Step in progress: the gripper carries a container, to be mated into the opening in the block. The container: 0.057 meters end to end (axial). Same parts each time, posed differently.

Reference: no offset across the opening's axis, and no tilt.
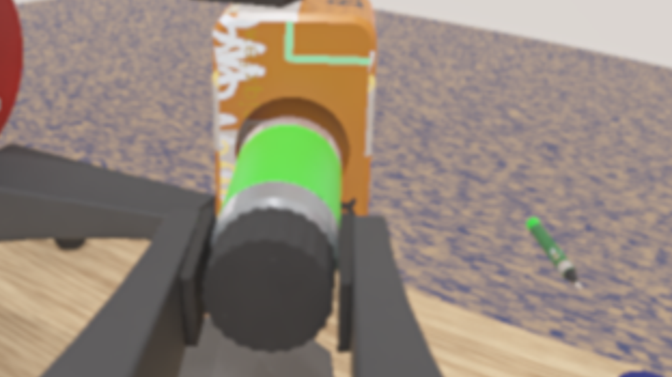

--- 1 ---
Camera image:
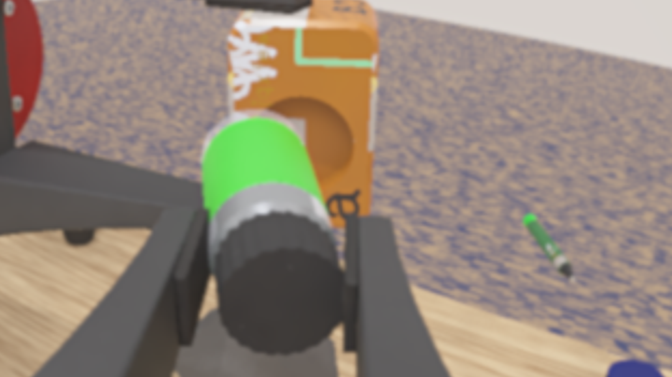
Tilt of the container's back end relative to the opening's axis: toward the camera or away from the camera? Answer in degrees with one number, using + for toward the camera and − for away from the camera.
-1
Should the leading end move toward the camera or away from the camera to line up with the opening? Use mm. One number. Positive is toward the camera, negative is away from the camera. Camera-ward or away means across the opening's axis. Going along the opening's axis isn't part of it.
-5.1
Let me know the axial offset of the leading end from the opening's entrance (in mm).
23.0 mm

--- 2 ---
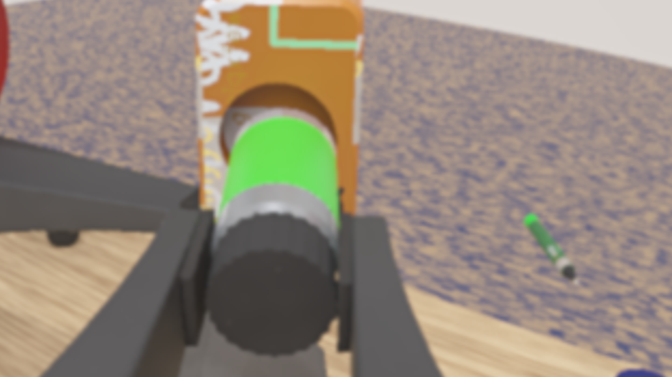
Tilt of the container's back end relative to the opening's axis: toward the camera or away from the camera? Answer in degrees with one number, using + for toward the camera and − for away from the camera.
-3
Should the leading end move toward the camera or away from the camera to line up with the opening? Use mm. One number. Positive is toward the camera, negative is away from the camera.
1.8
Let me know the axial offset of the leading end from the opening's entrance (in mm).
2.4 mm

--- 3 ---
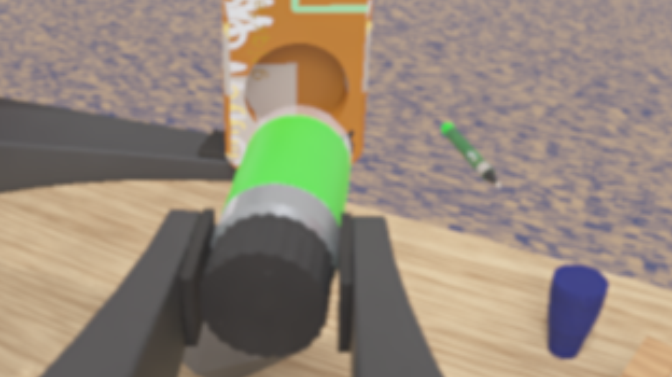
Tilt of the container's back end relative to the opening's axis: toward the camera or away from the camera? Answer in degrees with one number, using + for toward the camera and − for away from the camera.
4
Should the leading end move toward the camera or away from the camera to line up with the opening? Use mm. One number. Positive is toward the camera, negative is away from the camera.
0.1
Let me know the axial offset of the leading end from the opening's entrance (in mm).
29.9 mm

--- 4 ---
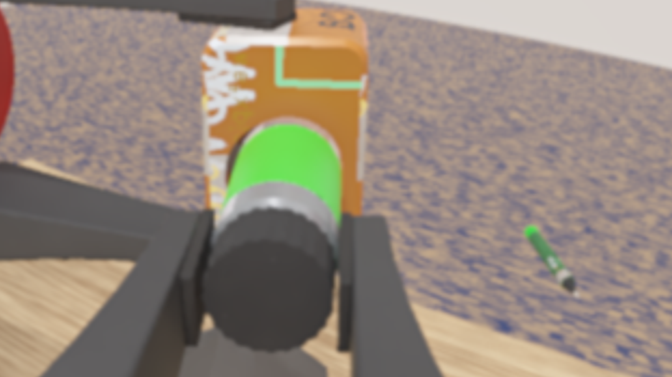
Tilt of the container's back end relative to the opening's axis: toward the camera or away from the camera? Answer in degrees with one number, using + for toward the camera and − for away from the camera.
0
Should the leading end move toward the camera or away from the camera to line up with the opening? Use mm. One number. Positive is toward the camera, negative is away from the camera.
-4.5
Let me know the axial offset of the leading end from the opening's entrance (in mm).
1.8 mm

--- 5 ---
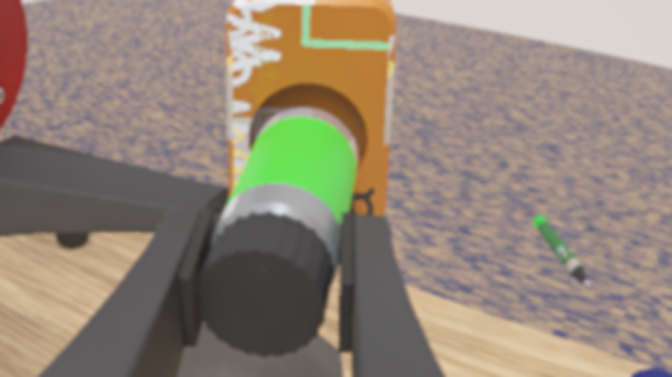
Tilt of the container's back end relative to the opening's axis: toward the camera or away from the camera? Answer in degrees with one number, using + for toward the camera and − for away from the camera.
-5
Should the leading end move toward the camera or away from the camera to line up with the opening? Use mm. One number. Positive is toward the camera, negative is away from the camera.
2.1
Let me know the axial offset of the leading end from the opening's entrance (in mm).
1.8 mm

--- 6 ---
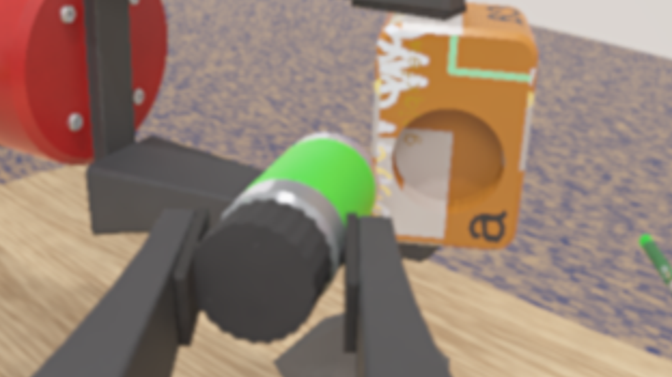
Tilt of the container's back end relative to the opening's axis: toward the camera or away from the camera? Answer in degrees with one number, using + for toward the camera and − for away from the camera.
5
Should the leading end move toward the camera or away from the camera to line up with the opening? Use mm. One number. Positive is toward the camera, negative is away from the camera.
5.3
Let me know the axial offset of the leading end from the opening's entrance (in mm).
12.4 mm

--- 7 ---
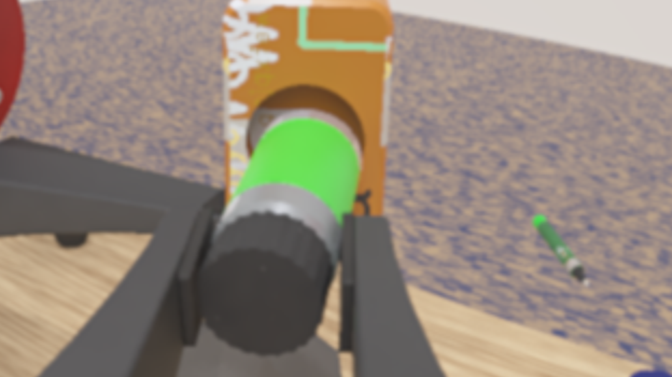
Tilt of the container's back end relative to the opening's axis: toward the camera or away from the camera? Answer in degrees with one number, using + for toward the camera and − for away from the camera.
-4
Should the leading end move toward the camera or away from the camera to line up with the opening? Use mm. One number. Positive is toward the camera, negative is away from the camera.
2.3
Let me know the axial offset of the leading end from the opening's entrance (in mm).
1.3 mm
